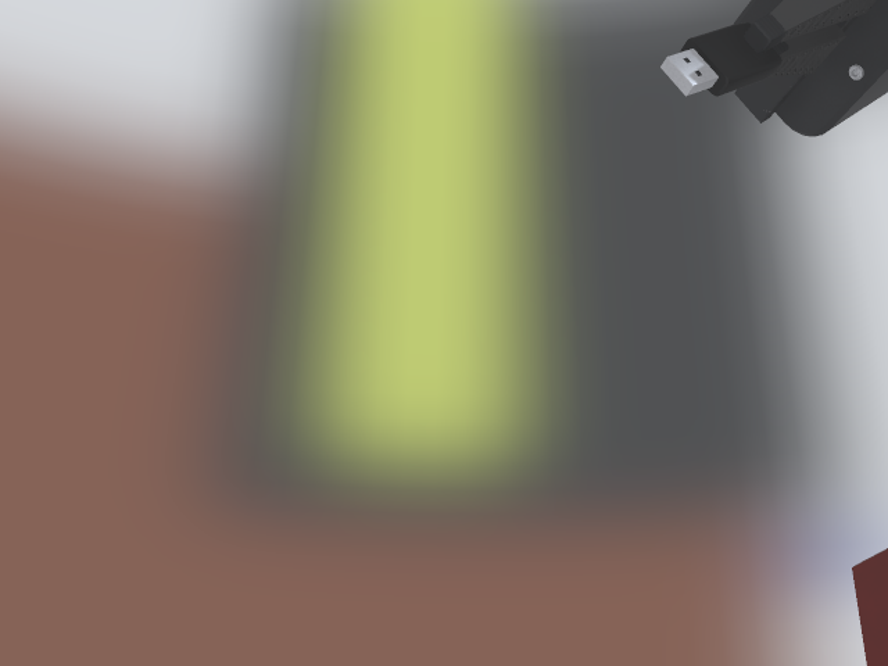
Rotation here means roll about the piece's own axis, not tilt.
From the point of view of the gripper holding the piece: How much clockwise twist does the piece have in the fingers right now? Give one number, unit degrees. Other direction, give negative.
5

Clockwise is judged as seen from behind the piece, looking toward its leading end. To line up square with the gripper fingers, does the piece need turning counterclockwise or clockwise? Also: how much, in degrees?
counterclockwise, 5°
